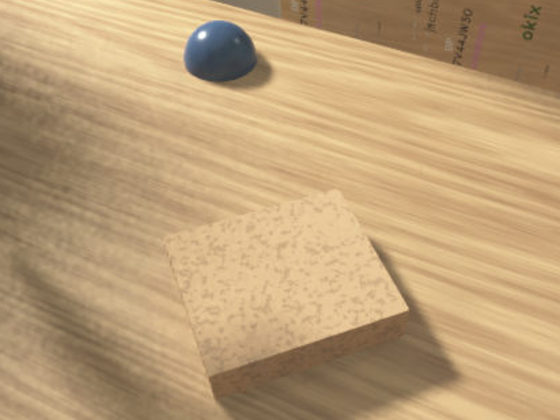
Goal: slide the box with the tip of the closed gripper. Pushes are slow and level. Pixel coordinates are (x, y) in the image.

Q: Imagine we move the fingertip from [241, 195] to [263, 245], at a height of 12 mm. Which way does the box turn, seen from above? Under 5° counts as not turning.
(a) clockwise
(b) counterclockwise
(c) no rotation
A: c
